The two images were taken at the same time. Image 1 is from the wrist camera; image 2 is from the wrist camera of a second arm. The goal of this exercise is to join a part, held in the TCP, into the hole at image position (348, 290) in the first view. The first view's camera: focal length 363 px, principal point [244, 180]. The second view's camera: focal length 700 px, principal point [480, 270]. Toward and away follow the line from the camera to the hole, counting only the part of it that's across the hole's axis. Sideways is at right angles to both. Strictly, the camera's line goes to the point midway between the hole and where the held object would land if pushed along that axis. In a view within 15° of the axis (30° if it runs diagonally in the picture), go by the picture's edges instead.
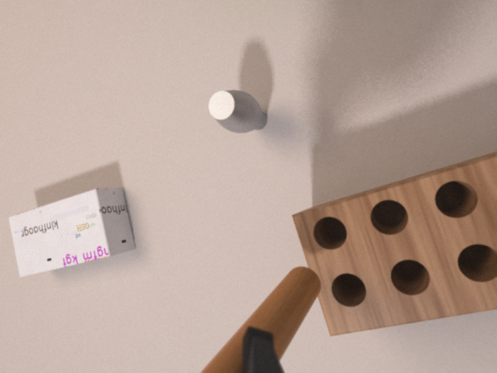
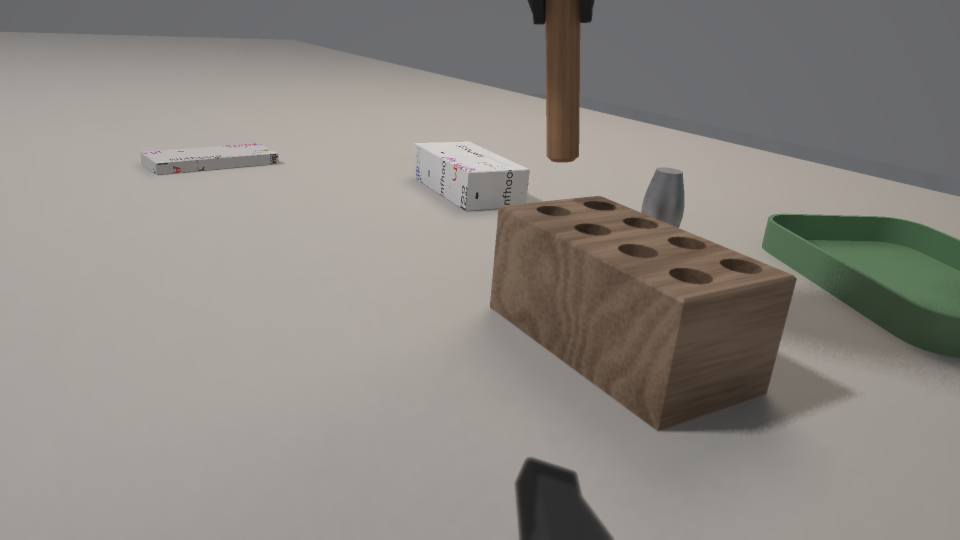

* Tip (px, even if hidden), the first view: [304, 281]
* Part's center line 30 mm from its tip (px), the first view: [281, 313]
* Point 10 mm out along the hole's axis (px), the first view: [345, 296]
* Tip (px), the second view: [562, 160]
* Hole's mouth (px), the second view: [553, 210]
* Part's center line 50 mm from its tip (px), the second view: [562, 45]
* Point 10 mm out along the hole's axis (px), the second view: [556, 189]
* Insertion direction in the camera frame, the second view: [-0.08, 0.93, 0.37]
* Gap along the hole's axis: 19.2 mm
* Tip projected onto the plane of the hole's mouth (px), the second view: [557, 200]
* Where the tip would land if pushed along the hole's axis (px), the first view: [313, 270]

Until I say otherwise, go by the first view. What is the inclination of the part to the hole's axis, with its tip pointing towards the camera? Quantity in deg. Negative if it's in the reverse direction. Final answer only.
6.8

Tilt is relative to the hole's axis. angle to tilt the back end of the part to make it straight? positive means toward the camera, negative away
+6.8°

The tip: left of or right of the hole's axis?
Left

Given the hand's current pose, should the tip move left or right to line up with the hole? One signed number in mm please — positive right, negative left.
17.4
